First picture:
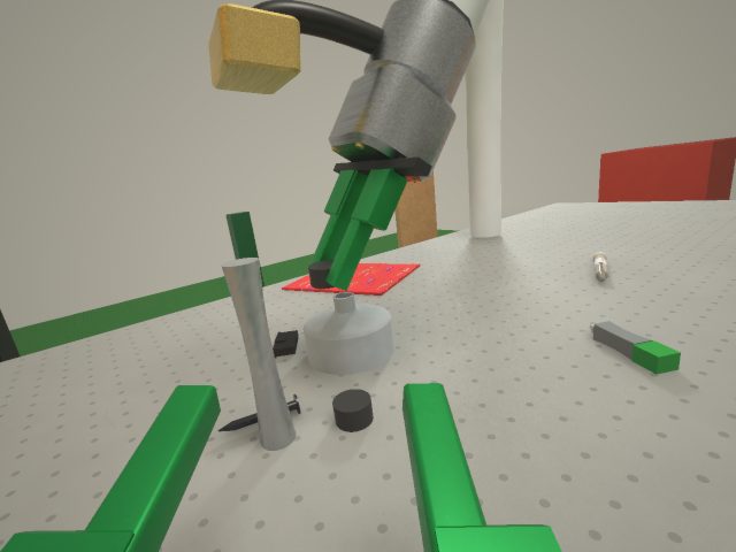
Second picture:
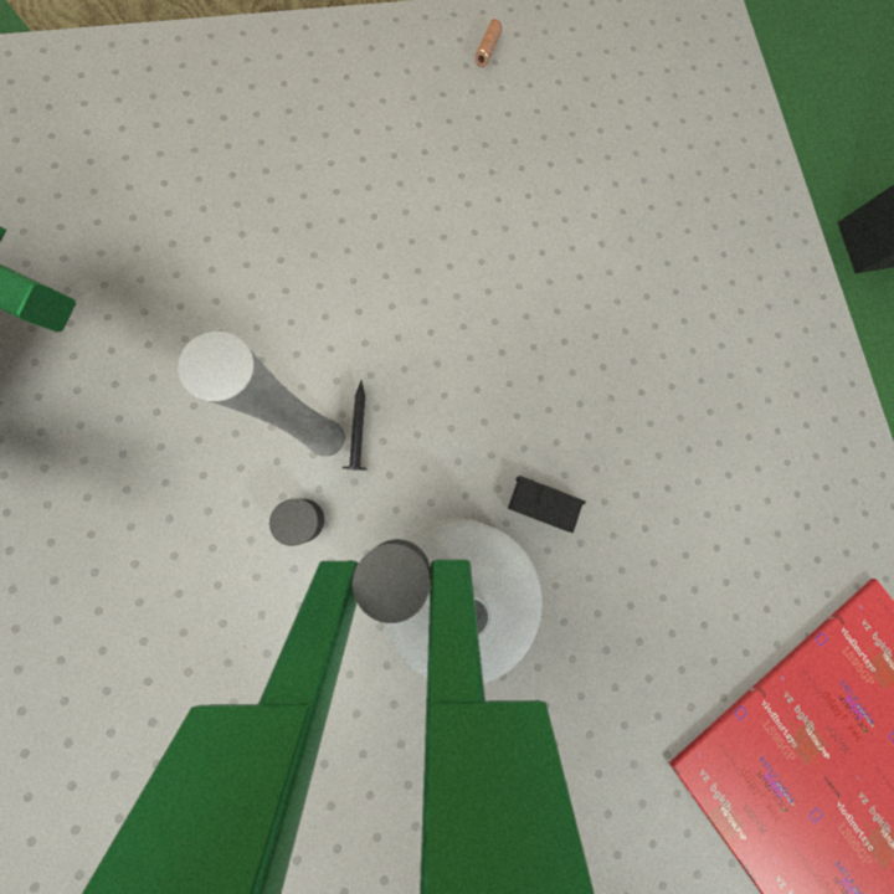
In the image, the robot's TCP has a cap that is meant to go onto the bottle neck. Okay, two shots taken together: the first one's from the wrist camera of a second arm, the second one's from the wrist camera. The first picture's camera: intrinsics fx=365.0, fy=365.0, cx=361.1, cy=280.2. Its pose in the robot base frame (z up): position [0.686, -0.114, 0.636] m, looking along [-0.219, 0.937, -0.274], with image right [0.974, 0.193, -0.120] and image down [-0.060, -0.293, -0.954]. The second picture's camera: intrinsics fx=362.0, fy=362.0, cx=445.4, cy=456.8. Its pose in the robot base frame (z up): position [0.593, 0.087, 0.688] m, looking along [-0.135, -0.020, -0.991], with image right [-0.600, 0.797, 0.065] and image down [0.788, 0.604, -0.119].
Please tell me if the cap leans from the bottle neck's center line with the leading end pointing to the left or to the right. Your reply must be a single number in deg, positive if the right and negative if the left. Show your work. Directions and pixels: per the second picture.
Leading end at [396, 573]
10 mm back along its center line: [392, 581]
If it were straight, that would be at [394, 581]
The difference has a component of 1.9 px to the left
At about 3.69 px/mm, that's 1.9 / 3.69 = 0.5 mm
Its back end leans asin(0.5 / 10) = 3° that way, so its leading end points to the right
Final answer: 3
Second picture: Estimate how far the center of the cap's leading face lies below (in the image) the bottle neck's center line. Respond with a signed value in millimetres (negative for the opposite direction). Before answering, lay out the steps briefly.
Leading end at [396, 573], bottle neck at [470, 617]
Gap along the axis ≈ 18.7 mm
Pushed straight on, it lands at [400, 563]
Its miss has a component of 55.1 px toward the top of the picture
Scale that way ≈ 2.96 px/mm
Offset = 55.1 / 2.96 = 18.6 mm
Final answer: -18.6
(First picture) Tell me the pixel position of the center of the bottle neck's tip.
[343, 295]
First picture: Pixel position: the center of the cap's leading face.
[327, 283]
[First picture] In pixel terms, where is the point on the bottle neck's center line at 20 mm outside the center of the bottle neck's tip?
[339, 268]
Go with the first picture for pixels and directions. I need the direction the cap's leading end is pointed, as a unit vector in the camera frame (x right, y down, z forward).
[0.09, 0.94, 0.32]
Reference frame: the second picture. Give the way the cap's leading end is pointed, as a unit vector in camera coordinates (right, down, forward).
[-0.01, 0.12, 0.99]
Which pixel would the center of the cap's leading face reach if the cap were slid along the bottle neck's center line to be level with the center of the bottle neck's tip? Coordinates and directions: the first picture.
[331, 311]
